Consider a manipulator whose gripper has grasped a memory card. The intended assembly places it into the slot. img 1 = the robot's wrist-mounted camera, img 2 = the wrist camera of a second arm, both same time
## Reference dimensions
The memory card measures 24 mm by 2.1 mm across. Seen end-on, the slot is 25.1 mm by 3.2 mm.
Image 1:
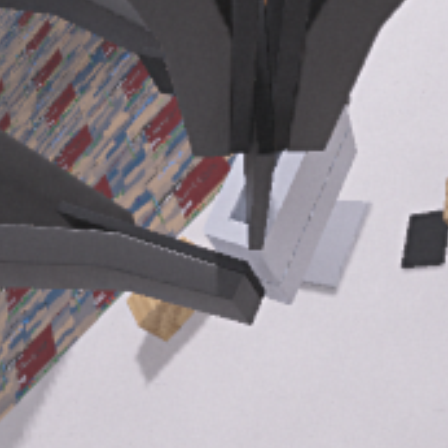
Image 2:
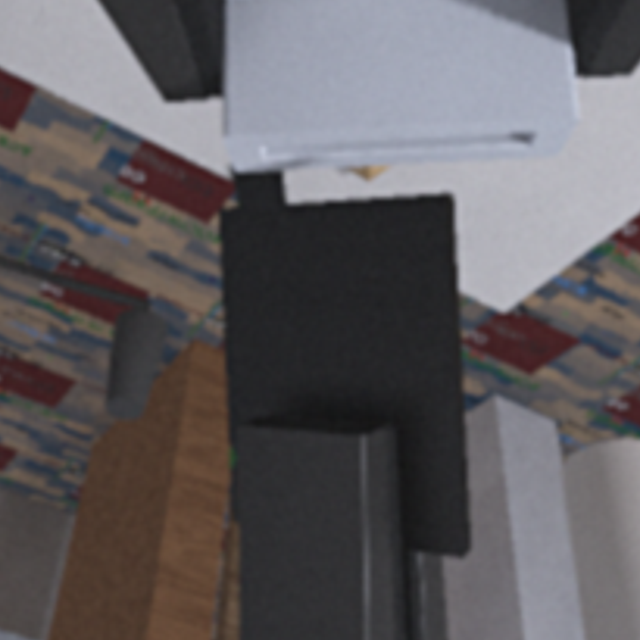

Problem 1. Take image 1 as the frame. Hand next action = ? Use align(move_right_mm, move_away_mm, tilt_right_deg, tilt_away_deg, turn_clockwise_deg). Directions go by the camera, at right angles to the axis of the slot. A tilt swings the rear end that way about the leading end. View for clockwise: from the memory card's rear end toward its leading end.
align(4.1, 5.0, -12, 11, 26)
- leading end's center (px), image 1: [251, 172]
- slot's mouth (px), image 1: [271, 151]
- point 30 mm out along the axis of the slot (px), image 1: [221, 27]
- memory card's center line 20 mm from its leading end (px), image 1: [255, 106]
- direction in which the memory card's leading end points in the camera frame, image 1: [0.12, 0.31, 0.94]
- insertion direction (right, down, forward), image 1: [0.36, 0.39, 0.85]
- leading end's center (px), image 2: [328, 200]
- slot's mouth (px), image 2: [394, 146]
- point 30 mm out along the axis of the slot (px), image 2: [414, 471]
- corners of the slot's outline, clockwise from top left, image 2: [262, 147], [533, 133], [527, 145], [265, 158]
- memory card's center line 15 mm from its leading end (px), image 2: [336, 357]
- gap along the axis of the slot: 5 mm
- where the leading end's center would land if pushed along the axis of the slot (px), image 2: [326, 151]
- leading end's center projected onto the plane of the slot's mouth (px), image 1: [258, 188]
